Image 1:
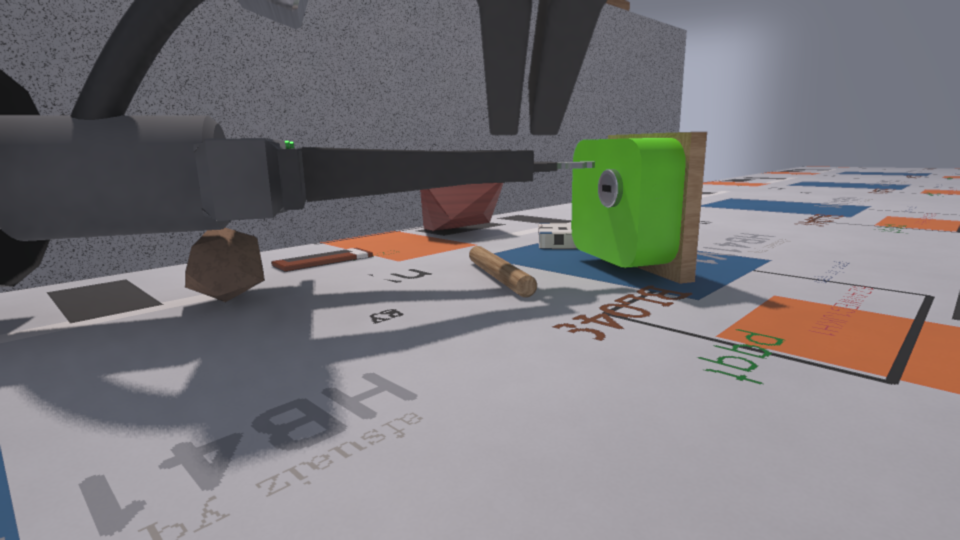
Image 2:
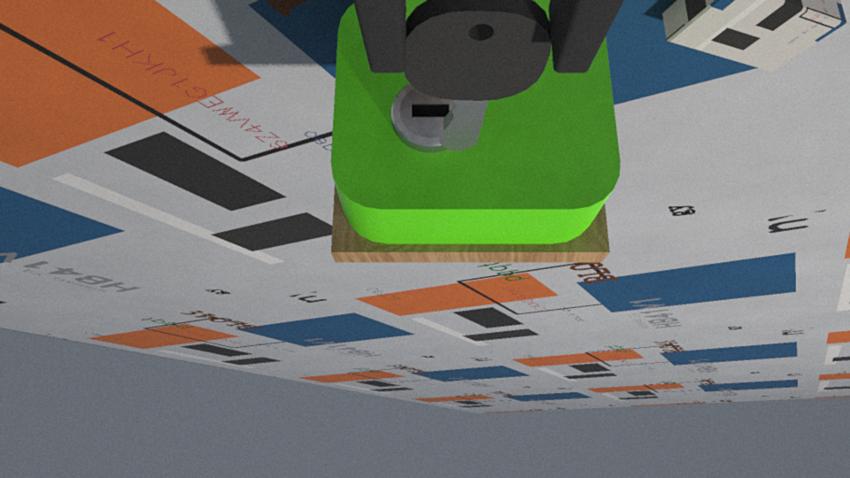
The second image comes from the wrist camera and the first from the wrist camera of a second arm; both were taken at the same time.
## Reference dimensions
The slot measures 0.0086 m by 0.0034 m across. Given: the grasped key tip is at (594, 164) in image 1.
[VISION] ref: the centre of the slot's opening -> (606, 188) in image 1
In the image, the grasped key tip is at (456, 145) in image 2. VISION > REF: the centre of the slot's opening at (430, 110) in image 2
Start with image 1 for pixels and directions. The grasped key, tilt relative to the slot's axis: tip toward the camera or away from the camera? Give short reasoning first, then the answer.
If it were straight, the grasped key would be seen about 61° from end-on
It's seen about 64° from end-on
Its rear end leans 64 - 61 = 3° away from the camera, so its tip points toward the camera
So: toward
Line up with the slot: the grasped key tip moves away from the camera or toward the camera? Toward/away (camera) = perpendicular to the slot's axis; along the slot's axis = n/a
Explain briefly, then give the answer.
Image 1: tip at (594, 164), slot at (606, 188)
Image 2: tip at (456, 145), slot at (430, 110)
Let g be the gap along the axis, d the offset away from image 1's camera, and s the offset downward in image 1
s ≈ -11.4 mm
In image 1 it looks 5.8 mm out along the axis: 0.86 g + 0.5 d + 0.01 s = 5.8
In image 2 it looks 5.7 mm across the axis (right is positive): 1.0 d - 0.09 s = 5.7
Solving: g = 4.2 mm, d = 4.7 mm
So: toward
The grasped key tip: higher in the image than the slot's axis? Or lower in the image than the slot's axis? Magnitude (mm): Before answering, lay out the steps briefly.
Tip at (594, 164), slot at (606, 188)
Gap along the axis ≈ 4.2 mm
Pushed straight in, it lands at (601, 164)
Its miss has a component of 24.3 px up in the image
Scale that way ≈ 2.13 px/mm
Offset = 24.3 / 2.13 = 11.4 mm
So: higher, 11.4 mm
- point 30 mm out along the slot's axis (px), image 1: (548, 191)
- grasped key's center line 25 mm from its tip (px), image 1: (544, 166)
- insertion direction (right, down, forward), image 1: [0.96, -0.08, 0.28]
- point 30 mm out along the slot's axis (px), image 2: (431, 23)
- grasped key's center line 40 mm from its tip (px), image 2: (481, 20)
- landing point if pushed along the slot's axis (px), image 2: (455, 154)
